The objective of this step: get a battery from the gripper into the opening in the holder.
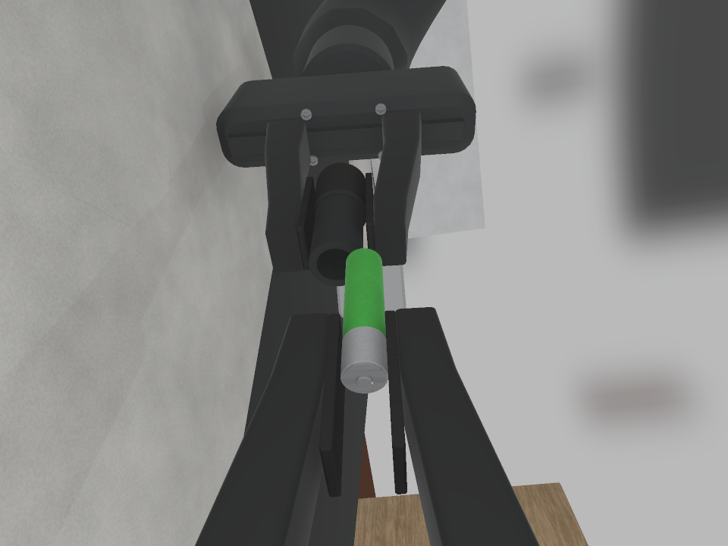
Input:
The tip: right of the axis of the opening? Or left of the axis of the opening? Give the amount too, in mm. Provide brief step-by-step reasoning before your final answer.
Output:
Tip at [364, 262], opening at [335, 264]
Gap along the axis ≈ 2.7 mm
Pushed straight in, it lands at [364, 257]
Its miss has a component of 27.9 px right
Scale that way ≈ 3.39 px/mm
Offset = 27.9 / 3.39 = 8.2 mm
So: right, 8.2 mm
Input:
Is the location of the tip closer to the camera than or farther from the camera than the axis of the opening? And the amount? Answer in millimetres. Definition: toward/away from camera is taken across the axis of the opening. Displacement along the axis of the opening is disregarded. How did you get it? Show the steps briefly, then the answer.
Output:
Tip at [364, 262], opening at [335, 264]
Gap along the axis ≈ 2.7 mm
Pushed straight in, it lands at [364, 257]
Its miss has a component of 8.6 px closer to the camera
Scale that way ≈ 2.77 px/mm
Offset = 8.6 / 2.77 = 3.1 mm
So: closer, 3.1 mm
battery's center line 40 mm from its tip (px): [364, 365]
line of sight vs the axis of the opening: 36°
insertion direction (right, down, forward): [0.00, -0.59, 0.81]
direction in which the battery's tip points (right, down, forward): [0.00, -0.59, 0.81]
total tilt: 0°
